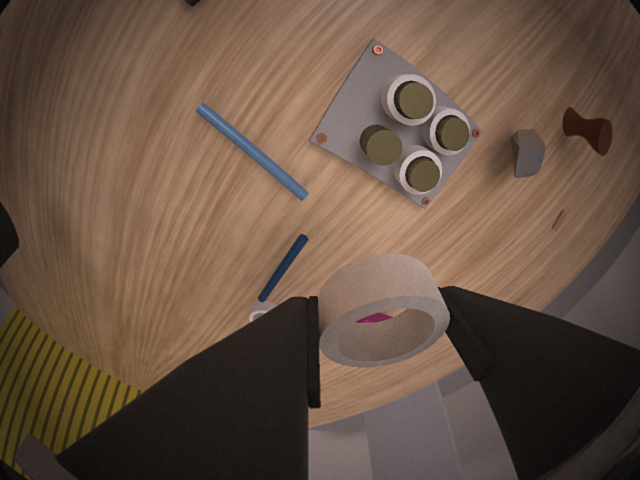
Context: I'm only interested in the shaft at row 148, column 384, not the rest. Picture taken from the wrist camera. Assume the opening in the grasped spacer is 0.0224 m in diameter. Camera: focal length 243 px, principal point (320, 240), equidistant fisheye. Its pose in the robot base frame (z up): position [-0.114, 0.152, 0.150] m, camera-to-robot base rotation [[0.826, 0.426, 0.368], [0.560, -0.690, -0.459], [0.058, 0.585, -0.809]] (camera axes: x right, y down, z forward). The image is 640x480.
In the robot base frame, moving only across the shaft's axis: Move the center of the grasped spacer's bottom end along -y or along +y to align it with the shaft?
+y

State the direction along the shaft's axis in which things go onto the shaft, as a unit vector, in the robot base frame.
[0.00, 0.00, -1.00]

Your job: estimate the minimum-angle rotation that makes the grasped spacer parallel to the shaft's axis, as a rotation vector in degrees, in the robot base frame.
[-1, 1, 0]

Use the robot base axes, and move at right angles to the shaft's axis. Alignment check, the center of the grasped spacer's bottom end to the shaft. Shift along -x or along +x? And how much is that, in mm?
+x, 13 mm

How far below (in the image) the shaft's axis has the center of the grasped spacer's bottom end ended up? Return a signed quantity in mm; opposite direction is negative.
15

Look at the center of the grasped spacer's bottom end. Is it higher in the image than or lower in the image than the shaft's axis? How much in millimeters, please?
Lower, 15 mm

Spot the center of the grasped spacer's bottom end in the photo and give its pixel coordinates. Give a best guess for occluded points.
(376, 297)

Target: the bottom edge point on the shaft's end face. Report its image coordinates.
(383, 165)

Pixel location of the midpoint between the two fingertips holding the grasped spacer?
(377, 302)

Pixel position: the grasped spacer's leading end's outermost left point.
(318, 300)

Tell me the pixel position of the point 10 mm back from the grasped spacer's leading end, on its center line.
(384, 330)

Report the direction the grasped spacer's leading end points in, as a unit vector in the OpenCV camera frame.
[-0.03, -0.59, 0.81]

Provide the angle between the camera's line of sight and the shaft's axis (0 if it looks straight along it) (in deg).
22.8°

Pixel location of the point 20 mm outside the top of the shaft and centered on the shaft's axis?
(397, 159)

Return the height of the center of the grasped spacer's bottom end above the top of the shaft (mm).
87 mm

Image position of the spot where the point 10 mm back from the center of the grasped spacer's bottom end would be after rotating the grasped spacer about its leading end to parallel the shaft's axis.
(385, 330)

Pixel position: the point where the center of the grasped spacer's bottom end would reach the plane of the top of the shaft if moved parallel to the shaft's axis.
(336, 173)
